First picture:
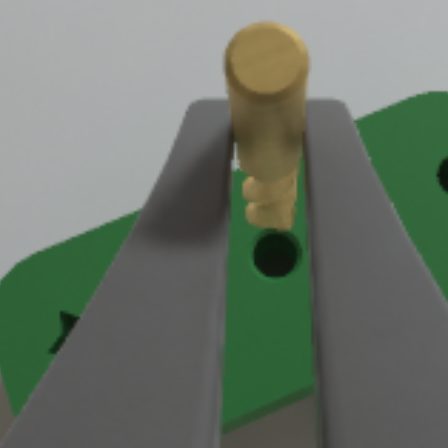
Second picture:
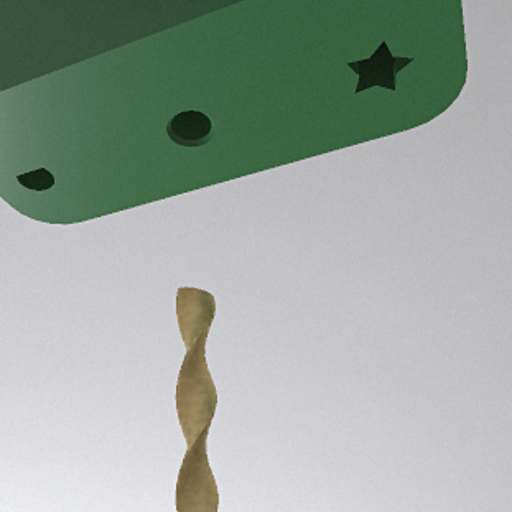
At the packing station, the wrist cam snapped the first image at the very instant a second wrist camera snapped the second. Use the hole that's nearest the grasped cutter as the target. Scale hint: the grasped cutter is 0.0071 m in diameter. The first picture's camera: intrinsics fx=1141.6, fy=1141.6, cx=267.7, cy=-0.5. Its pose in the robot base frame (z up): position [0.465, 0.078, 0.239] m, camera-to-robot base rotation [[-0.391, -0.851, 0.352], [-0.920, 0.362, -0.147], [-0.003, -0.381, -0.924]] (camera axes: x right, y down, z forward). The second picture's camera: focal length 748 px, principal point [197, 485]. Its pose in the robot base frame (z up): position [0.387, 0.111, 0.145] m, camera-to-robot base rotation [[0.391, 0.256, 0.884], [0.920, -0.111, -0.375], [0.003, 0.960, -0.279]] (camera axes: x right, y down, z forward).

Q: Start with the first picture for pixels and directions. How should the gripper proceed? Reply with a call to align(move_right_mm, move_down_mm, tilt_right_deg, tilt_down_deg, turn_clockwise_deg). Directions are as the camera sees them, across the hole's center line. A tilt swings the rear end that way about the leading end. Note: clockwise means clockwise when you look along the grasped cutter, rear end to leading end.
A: align(0.8, -0.5, 0, -2, 0)

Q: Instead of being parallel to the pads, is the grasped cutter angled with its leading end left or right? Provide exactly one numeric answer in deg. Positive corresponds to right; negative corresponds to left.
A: 0
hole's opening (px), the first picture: [275, 254]
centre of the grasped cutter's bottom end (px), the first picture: [270, 214]
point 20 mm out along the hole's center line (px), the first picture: [275, 232]
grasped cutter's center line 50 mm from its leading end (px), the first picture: [268, 133]
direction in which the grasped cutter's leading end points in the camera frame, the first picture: [0.01, 0.34, 0.94]
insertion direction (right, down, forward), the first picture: [0.00, 0.38, 0.92]
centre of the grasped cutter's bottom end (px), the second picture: [195, 293]
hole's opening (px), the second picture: [191, 129]
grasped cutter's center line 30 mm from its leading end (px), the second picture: [196, 450]
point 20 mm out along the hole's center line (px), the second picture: [191, 218]
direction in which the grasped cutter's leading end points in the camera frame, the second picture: [-0.01, -0.95, 0.32]
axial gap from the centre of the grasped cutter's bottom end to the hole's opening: 35.8 mm
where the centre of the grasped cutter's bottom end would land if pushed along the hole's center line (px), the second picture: [195, 127]
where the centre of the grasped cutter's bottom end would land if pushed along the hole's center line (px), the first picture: [270, 257]
